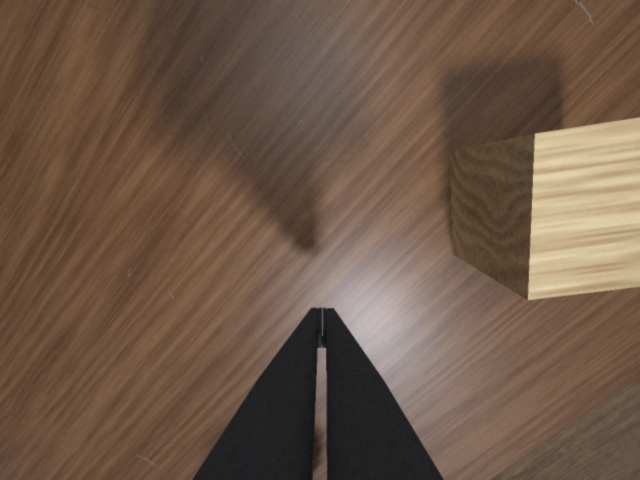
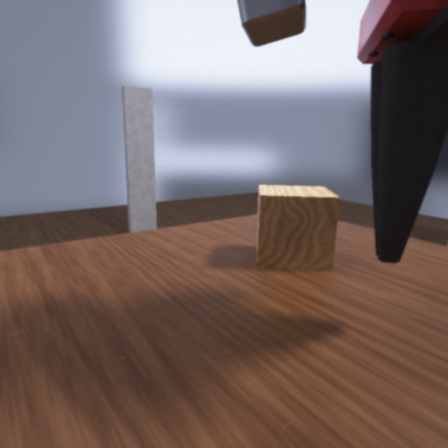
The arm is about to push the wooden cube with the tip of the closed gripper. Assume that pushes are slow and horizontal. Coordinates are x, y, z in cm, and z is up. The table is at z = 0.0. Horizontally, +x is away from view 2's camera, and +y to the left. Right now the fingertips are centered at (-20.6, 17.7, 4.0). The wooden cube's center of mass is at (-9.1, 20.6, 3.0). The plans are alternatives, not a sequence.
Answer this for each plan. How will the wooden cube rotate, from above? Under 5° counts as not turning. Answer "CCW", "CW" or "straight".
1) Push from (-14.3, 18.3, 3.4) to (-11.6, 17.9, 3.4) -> CCW
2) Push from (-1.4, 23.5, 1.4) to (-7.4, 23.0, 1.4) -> CCW
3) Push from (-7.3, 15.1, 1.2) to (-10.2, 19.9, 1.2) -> CW
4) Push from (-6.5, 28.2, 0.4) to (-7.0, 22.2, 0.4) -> CW
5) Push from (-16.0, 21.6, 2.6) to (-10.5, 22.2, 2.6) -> CW
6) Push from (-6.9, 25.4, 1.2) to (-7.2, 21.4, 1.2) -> CW
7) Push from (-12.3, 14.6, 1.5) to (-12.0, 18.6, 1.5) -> CW
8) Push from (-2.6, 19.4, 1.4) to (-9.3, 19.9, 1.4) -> CW
